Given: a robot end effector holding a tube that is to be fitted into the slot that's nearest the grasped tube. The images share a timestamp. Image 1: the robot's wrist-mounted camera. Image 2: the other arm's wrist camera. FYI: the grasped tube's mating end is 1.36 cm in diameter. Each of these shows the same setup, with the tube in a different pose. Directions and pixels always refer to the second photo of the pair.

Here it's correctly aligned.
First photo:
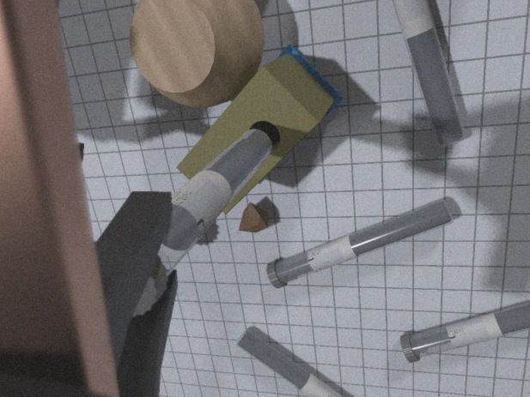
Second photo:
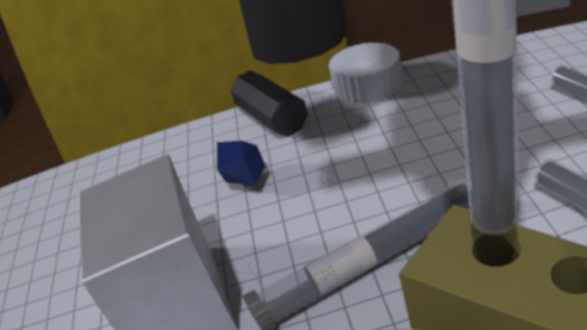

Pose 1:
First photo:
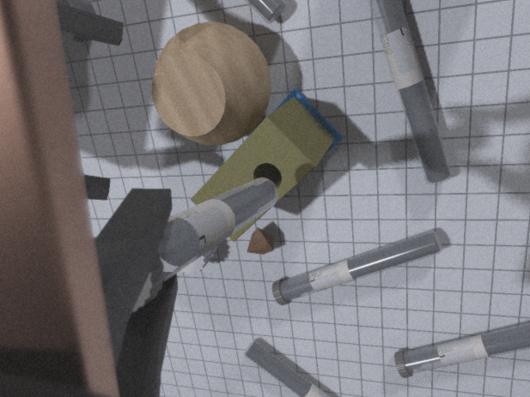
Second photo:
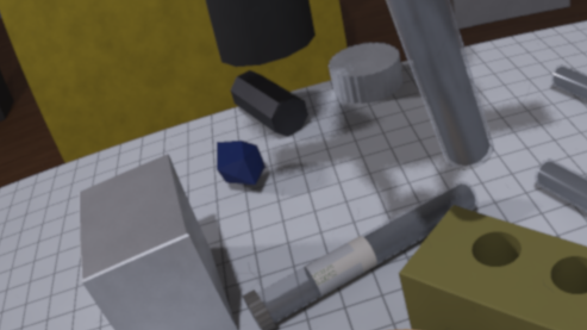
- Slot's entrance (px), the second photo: (496, 248)

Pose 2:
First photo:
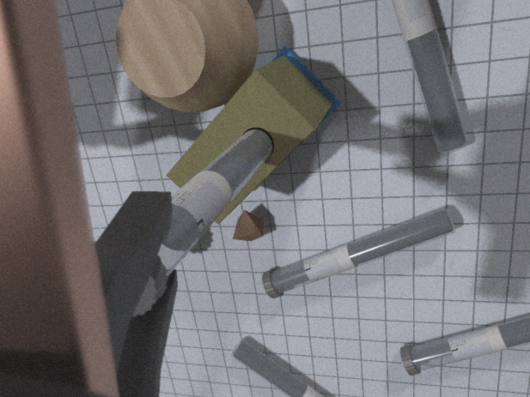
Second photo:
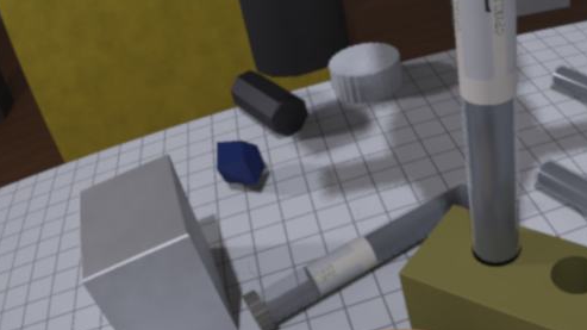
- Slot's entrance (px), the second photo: (496, 248)

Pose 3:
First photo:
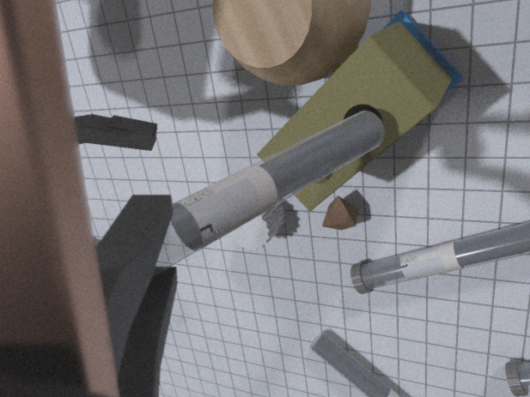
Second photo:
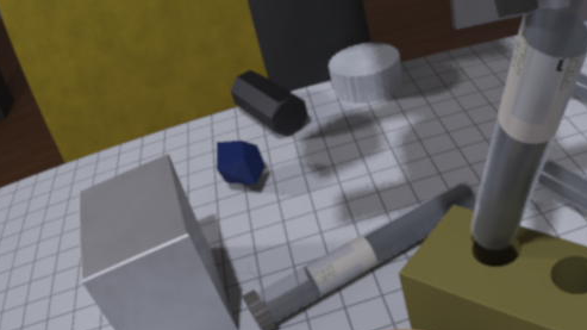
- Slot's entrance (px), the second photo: (496, 248)

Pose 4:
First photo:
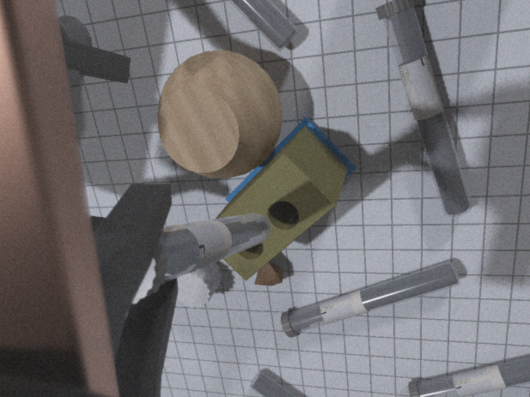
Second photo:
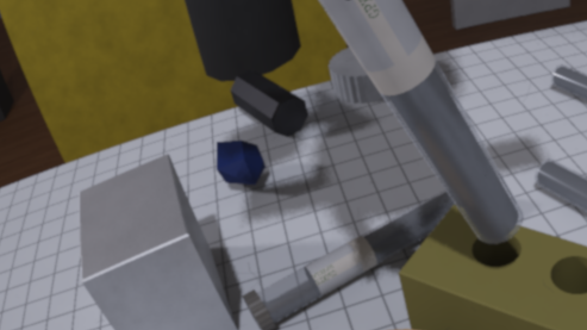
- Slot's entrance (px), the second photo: (496, 248)
